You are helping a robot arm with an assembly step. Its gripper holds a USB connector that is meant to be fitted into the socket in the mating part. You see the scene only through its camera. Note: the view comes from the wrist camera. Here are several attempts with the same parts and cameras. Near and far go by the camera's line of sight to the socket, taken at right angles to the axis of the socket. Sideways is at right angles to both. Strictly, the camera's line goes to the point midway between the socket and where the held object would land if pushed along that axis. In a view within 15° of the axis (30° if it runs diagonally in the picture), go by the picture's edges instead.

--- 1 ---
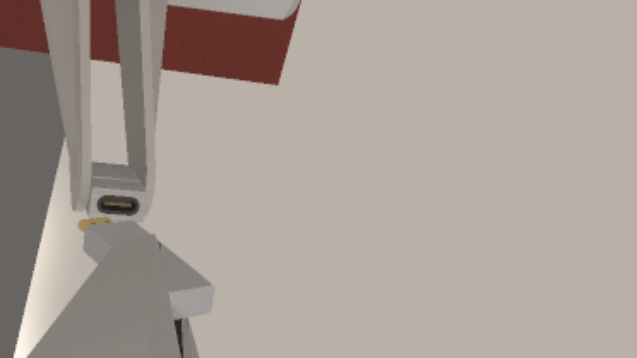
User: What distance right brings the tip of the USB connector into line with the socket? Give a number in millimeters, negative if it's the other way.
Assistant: 7
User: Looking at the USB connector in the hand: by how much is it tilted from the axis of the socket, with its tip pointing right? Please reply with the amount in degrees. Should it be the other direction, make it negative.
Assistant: -15
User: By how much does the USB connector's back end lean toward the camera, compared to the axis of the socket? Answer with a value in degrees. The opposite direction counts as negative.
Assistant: -12
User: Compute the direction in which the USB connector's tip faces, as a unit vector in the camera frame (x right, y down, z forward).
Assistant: [-0.47, -0.42, 0.78]

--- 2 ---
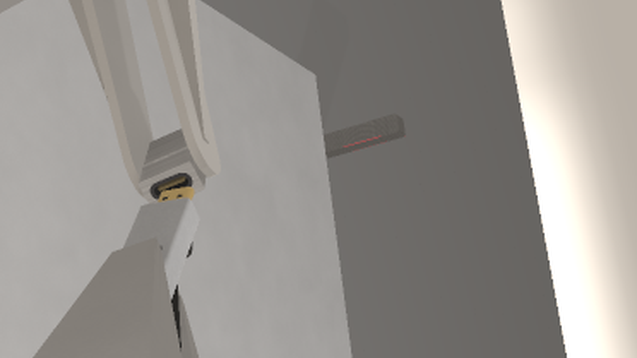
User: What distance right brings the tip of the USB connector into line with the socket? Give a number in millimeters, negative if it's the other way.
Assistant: -2
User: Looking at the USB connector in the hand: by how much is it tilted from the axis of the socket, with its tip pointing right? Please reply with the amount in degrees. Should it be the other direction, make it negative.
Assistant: 6
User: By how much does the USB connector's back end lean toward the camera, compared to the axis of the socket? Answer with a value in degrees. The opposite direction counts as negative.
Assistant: -12
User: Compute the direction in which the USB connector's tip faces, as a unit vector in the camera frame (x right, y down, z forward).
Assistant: [0.29, -0.66, 0.69]

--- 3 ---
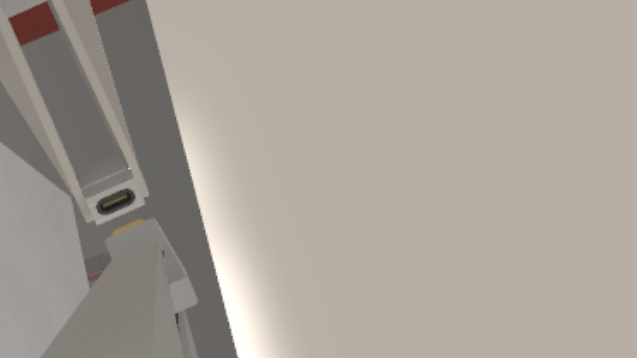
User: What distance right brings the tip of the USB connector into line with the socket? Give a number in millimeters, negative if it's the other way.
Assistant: 0
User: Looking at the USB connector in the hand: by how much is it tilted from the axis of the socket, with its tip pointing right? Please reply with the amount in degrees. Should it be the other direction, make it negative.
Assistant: 0
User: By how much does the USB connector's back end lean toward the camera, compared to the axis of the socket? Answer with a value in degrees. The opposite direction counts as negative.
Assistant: 0
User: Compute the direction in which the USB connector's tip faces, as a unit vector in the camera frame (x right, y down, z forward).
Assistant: [-0.16, -0.38, 0.91]

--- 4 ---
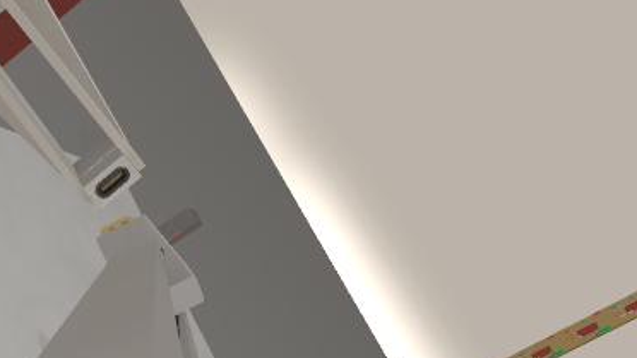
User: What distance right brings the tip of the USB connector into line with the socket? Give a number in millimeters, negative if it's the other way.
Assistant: 4
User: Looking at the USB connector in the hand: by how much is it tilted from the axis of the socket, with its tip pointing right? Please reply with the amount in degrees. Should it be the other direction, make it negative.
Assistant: -4
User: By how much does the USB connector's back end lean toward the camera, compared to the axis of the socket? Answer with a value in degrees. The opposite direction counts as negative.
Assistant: -4
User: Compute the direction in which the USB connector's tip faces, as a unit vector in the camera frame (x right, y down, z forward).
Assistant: [-0.27, -0.39, 0.88]

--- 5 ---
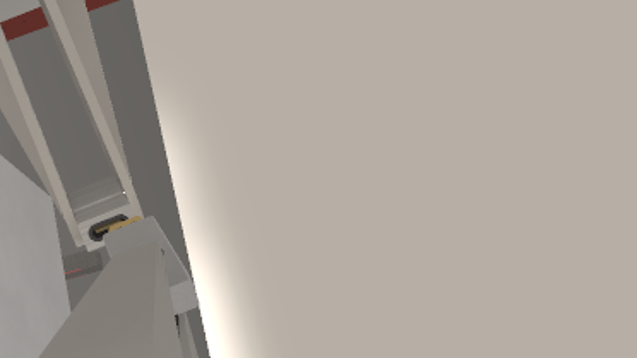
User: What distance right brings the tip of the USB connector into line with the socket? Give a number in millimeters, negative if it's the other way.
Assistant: -4
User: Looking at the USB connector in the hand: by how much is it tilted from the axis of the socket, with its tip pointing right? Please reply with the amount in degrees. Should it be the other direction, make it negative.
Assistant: 0
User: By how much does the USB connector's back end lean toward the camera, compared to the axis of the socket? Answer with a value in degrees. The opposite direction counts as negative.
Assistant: -2
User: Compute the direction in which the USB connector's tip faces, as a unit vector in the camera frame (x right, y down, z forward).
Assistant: [-0.19, -0.41, 0.89]

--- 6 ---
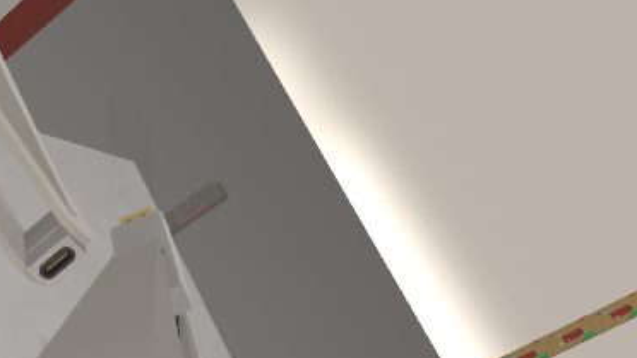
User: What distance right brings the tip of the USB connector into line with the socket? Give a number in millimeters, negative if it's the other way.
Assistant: -21
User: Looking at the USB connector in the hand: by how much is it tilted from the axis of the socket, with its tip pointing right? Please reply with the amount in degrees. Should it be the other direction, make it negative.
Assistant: 4
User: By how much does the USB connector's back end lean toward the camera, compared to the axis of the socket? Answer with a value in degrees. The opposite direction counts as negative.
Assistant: -3
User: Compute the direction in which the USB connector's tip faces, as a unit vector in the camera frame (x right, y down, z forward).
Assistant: [-0.09, -0.47, 0.88]

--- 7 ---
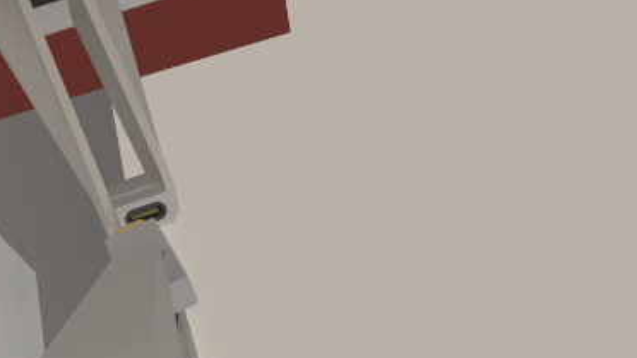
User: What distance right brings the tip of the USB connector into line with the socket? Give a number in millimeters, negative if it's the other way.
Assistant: 5
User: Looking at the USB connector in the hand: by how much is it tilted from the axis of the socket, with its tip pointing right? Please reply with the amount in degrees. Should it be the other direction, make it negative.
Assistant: 2
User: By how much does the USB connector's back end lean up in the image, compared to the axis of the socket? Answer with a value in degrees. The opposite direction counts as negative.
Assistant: -6
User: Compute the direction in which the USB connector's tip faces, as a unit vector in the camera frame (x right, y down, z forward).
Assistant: [-0.16, -0.38, 0.91]

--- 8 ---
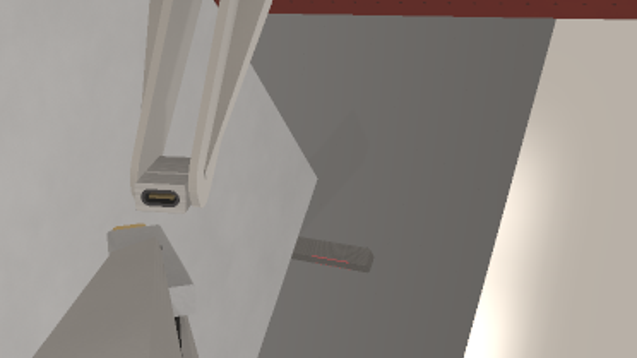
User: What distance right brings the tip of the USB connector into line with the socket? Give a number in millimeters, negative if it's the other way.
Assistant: 0
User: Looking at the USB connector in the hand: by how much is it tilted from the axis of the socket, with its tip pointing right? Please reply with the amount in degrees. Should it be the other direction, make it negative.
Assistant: -28
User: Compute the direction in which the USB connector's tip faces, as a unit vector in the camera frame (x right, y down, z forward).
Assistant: [-0.16, -0.38, 0.91]
